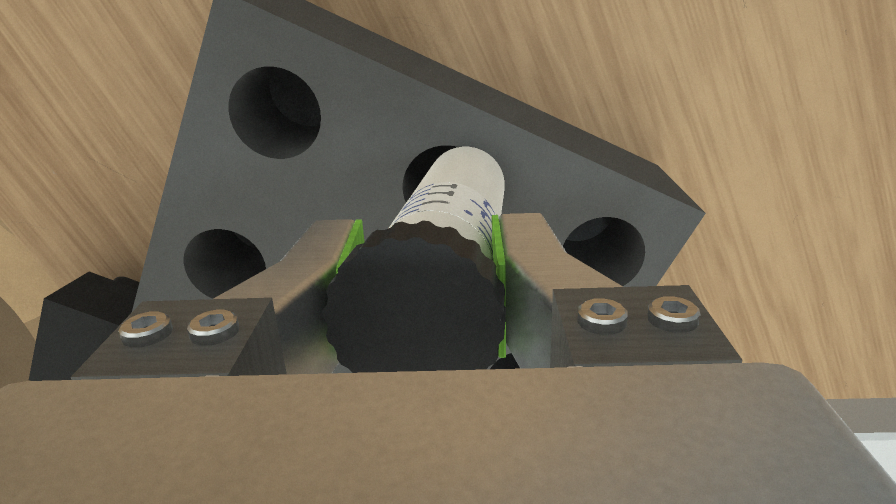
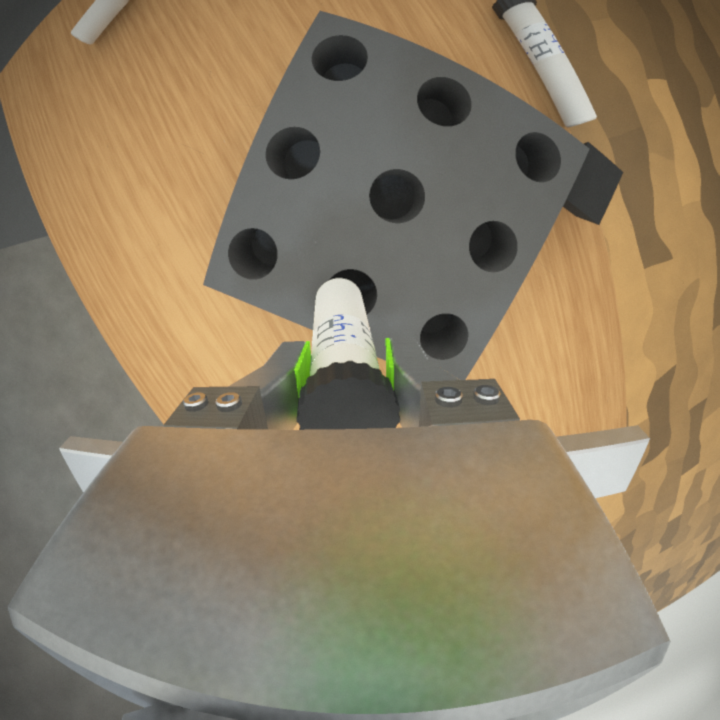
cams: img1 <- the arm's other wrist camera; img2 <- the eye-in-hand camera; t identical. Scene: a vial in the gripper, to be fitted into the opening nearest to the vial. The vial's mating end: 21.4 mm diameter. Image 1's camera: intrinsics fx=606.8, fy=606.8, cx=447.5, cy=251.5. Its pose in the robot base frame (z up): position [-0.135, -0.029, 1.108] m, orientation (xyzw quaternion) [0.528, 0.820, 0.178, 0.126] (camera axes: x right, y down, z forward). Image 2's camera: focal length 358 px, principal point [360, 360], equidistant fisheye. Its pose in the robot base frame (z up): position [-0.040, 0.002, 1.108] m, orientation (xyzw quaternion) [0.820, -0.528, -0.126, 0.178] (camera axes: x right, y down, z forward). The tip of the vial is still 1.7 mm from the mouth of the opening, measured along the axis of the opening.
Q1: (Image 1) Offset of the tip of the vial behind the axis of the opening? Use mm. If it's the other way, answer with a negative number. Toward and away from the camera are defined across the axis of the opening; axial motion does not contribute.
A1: -1.9
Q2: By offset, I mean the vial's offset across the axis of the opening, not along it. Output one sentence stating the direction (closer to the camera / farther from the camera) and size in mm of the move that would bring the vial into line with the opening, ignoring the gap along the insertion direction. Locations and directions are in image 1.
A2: Move it 1.9 mm farther from the camera.
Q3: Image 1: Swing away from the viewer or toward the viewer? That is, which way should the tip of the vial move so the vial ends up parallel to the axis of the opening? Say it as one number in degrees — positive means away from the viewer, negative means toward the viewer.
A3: -5
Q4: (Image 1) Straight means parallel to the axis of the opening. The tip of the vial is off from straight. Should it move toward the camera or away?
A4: toward
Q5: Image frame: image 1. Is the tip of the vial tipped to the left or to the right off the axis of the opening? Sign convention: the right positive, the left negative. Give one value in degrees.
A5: 6
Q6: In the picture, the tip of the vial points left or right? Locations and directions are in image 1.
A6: right
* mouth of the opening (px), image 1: [446, 188]
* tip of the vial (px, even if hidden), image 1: [466, 184]
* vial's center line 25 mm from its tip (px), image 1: [456, 208]
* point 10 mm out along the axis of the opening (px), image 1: [445, 200]
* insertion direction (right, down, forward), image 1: [0.02, -0.43, 0.90]
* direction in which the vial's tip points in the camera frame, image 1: [0.12, -0.34, 0.93]
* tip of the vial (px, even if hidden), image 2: [338, 299]
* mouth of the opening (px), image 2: [350, 294]
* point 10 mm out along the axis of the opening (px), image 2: [349, 300]
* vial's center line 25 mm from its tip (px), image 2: [340, 321]
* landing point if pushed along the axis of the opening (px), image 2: [339, 298]
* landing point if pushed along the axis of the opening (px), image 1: [466, 182]
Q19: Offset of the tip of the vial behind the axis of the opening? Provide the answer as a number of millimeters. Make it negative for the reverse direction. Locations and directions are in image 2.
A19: 3.0
